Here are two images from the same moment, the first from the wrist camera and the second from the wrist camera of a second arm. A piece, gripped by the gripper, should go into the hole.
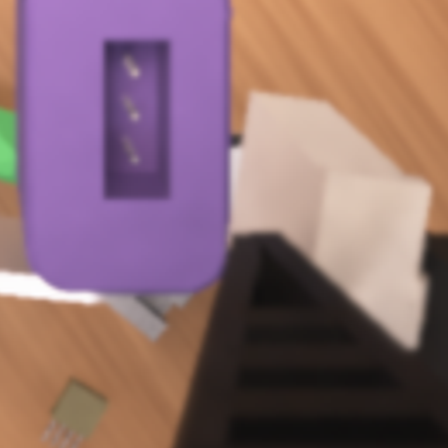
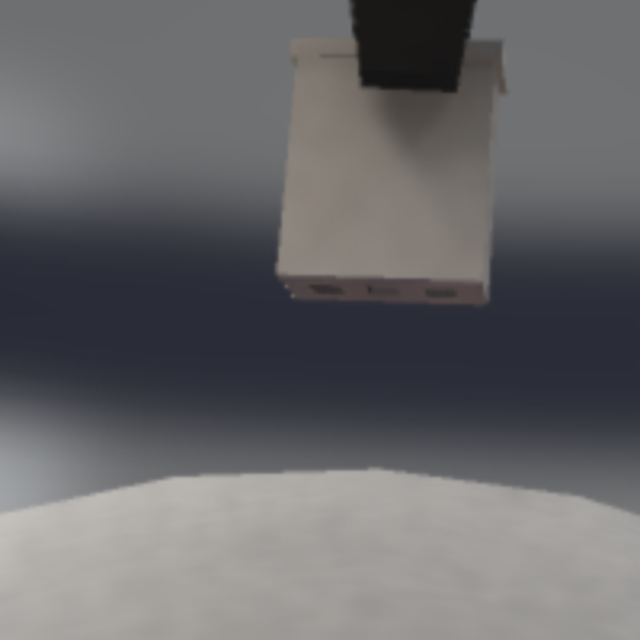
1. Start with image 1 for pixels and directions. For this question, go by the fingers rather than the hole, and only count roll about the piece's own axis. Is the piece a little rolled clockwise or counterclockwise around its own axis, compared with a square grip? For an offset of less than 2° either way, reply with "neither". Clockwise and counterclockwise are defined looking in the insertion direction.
clockwise
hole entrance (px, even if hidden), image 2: [372, 532]
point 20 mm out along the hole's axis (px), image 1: [164, 172]
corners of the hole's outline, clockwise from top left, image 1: [102, 39], [171, 39], [171, 200], [102, 200]
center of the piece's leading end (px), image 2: [384, 291]
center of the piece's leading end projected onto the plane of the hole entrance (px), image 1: [218, 117]
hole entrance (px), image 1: [136, 119]
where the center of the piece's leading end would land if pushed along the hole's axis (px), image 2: [370, 541]

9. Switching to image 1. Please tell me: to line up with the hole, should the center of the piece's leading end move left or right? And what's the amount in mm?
11.1 mm left

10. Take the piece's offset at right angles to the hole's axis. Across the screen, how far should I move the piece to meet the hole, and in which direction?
11.1 mm to the left

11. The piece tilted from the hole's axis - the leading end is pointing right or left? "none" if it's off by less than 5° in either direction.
none
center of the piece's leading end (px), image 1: [273, 188]
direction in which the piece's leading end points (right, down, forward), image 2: [-0.06, 0.98, -0.20]

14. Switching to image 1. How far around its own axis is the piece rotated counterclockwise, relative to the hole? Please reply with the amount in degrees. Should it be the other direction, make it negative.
-8
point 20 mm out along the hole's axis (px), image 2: [383, 321]
